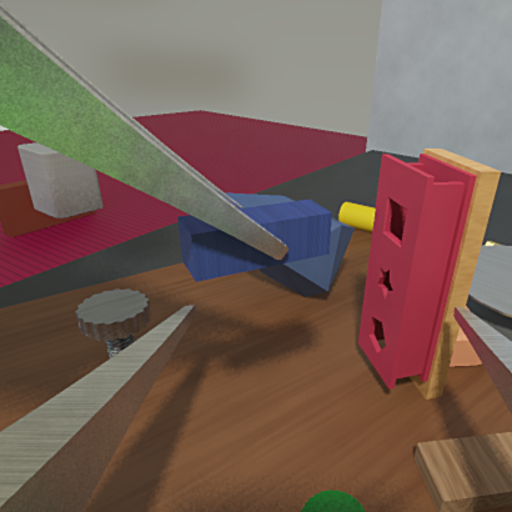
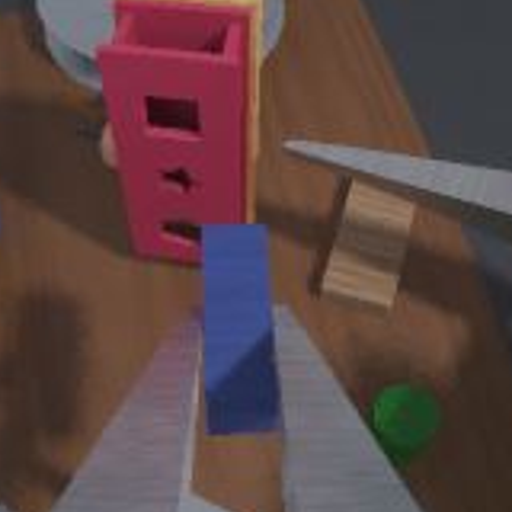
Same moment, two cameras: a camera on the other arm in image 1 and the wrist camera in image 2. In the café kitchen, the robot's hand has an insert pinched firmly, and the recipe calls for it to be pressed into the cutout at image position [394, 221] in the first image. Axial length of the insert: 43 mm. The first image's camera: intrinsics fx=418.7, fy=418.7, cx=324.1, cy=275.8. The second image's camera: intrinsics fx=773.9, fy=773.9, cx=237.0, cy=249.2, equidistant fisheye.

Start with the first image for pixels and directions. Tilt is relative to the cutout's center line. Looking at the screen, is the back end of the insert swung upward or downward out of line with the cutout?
downward
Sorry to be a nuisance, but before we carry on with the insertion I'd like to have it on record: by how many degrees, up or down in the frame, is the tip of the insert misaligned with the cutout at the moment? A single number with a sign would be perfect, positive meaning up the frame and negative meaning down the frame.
+4.9°
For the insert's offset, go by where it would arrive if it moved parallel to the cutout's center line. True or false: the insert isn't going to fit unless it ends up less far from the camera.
False
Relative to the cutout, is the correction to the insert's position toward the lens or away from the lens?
Away from the lens
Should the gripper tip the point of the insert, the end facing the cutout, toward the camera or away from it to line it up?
Toward the camera
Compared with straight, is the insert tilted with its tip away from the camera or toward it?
It's tilted with its tip away from the camera.
